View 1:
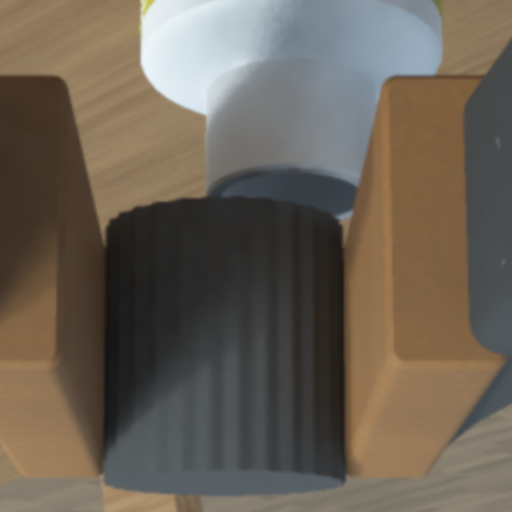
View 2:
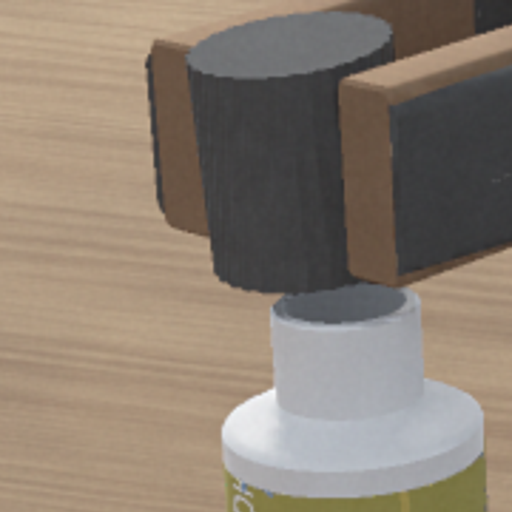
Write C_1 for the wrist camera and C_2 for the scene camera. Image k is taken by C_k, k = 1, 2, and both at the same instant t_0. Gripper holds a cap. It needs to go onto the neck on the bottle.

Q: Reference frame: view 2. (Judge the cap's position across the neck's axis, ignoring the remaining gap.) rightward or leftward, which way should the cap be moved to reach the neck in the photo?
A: rightward
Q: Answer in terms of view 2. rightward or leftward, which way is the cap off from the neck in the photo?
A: leftward
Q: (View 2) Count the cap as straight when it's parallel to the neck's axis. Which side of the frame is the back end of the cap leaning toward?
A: Left
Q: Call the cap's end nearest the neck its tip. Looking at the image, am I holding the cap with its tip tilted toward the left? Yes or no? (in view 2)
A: No
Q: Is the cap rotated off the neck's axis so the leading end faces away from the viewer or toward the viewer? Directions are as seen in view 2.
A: away
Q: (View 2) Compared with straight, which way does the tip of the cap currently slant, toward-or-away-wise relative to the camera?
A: Away from the camera
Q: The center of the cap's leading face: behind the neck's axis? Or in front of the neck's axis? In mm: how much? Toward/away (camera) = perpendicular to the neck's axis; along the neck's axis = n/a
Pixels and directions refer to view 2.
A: 6 mm behind
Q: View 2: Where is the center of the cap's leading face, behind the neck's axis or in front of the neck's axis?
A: behind
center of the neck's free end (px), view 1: (292, 198)
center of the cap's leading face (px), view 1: (224, 230)
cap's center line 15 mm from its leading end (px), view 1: (224, 388)
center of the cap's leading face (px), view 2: (313, 256)
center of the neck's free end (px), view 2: (344, 303)
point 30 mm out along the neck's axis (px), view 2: (328, 27)
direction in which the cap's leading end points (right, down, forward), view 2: [0.15, 0.86, 0.49]
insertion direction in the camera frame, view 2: [0.09, 0.88, 0.46]
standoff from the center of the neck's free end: 4 mm
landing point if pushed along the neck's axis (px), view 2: (315, 288)
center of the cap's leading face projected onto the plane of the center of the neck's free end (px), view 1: (224, 192)
